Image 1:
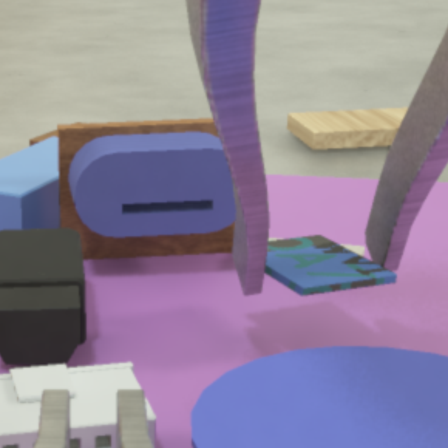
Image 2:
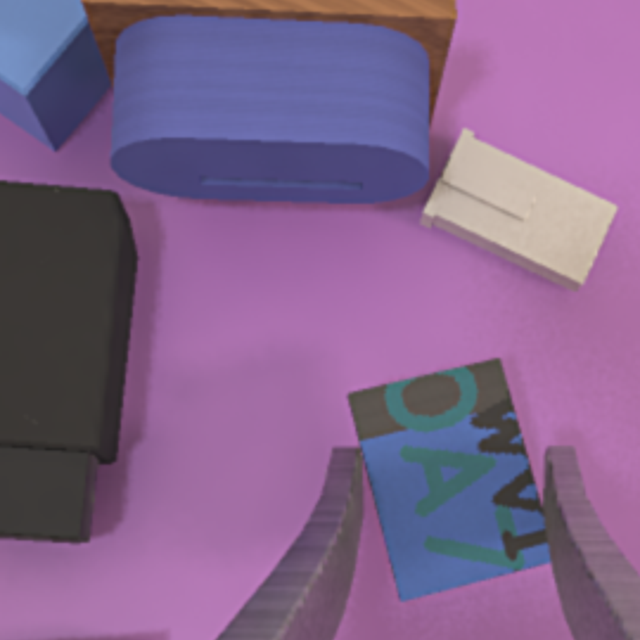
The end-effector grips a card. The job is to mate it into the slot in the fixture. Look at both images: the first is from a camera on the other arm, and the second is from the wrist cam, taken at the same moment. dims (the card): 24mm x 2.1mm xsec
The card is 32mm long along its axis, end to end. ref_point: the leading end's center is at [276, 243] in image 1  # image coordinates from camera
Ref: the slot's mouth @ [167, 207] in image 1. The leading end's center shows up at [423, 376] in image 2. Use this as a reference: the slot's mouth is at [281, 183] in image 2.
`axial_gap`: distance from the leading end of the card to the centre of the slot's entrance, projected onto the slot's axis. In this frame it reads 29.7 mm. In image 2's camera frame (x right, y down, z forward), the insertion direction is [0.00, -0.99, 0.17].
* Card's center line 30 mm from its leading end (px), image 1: [345, 282]
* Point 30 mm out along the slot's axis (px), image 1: [188, 243]
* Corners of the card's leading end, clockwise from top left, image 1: [233, 244], [319, 234], [319, 242], [232, 253]
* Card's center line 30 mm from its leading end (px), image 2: [475, 568]
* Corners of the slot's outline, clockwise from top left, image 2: [199, 176], [362, 182], [362, 189], [201, 184]
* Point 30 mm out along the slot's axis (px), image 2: [277, 373]
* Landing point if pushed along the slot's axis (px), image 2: [423, 190]
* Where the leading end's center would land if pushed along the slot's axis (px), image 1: [248, 207]
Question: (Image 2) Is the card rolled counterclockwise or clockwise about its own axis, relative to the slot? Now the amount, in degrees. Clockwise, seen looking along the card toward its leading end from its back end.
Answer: Clockwise, 1°
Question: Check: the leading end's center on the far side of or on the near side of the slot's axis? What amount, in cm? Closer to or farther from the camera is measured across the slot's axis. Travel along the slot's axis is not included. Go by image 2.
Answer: Far side, 0.19 cm
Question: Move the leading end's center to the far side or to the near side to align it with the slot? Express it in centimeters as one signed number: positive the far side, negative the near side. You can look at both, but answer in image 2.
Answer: -0.19
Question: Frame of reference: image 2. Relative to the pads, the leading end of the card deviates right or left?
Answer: Left
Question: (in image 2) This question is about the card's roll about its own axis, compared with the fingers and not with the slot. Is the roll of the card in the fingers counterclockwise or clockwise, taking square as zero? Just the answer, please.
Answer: Clockwise
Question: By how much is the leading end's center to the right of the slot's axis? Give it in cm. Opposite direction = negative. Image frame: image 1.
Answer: 2.21
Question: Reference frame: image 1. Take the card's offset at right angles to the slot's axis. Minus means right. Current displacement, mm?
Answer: -22.1 mm
